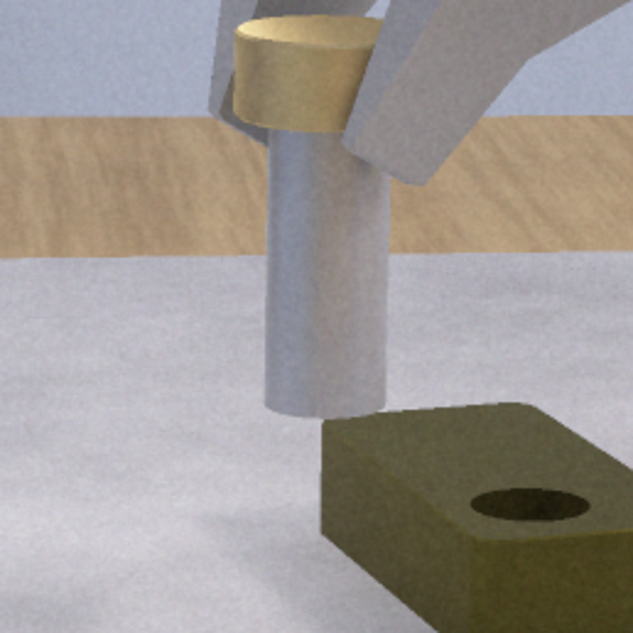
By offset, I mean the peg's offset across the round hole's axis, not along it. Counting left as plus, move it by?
-31.2 mm

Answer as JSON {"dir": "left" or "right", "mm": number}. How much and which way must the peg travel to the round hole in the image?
{"dir": "right", "mm": 31.2}

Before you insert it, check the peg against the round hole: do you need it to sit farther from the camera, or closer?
Farther

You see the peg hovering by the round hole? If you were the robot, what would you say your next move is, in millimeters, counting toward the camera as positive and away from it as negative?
-7.0 mm
